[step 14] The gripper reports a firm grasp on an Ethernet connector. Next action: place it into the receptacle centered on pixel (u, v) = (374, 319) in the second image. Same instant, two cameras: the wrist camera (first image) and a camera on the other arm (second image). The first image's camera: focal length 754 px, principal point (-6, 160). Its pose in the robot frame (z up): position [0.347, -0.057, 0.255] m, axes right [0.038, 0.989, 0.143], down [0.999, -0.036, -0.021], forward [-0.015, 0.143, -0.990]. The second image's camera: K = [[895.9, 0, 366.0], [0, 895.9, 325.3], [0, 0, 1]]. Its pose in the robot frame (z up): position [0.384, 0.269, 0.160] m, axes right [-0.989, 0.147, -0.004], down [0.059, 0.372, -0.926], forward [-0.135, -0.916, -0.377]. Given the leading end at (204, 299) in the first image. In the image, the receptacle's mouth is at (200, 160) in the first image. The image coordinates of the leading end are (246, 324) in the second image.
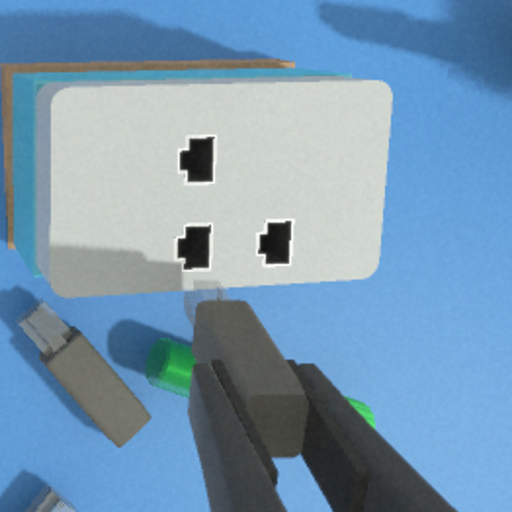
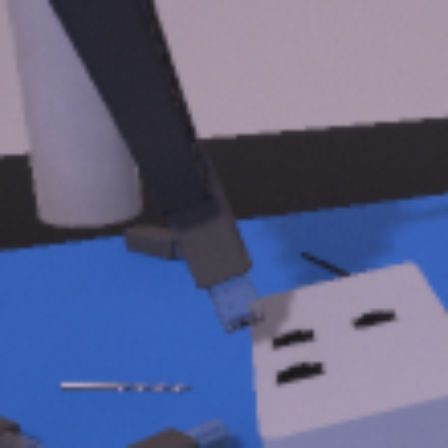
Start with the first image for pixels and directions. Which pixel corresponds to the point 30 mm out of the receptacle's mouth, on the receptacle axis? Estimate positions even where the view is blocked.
(254, 182)
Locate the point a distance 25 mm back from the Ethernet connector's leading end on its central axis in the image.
(232, 350)
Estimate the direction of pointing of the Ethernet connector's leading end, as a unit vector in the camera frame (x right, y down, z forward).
[0.00, -0.31, 0.95]
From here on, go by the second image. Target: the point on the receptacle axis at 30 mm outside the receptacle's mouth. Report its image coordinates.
(353, 223)
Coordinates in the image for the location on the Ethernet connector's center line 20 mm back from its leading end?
(219, 261)
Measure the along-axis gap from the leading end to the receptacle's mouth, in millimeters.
7.6
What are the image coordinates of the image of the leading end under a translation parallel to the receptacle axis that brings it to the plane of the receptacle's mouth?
(252, 348)
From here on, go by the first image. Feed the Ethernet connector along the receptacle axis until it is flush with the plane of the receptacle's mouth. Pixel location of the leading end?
(192, 289)
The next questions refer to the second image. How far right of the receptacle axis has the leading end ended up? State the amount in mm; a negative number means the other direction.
-36.5
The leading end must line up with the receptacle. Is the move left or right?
right
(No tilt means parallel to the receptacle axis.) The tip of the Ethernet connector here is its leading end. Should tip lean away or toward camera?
away
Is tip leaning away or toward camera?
toward
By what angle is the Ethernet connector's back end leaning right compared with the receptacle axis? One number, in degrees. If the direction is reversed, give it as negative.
-8
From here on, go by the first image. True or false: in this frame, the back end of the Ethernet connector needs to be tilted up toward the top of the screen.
True
